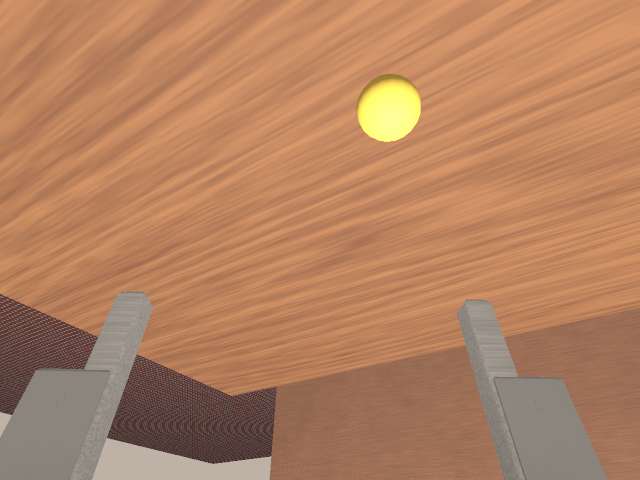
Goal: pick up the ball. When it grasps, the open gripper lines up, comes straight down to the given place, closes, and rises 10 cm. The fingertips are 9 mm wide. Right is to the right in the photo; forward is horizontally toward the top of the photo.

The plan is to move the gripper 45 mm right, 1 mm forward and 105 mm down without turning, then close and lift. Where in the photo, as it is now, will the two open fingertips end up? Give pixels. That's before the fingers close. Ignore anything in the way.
(303, 121) and (494, 129)

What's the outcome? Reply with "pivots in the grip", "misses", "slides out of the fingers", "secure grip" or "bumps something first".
misses

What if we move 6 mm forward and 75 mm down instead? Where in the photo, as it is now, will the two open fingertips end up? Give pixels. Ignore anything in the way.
(198, 146) and (420, 154)

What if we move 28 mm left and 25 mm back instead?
(99, 333) and (365, 338)

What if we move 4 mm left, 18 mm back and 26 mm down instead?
(176, 265) and (419, 271)

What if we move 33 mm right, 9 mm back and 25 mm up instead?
(247, 385) and (579, 390)
